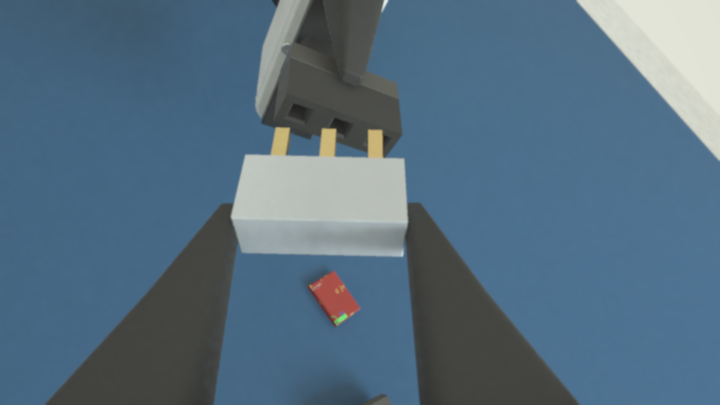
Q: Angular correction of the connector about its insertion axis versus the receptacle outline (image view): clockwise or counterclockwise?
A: clockwise
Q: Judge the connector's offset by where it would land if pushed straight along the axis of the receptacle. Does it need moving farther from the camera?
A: Yes.
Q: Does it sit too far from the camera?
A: No.
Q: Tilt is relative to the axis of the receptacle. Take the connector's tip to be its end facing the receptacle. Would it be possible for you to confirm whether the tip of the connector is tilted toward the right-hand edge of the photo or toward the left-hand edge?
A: It is tilted toward the right-hand edge.
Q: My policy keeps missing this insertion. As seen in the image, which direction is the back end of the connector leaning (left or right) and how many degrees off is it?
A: Left, 2.1 degrees
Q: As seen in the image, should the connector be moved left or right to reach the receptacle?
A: Right
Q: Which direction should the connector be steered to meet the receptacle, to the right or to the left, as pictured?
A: It should be steered to the right.
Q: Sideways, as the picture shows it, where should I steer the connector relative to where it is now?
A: Further right
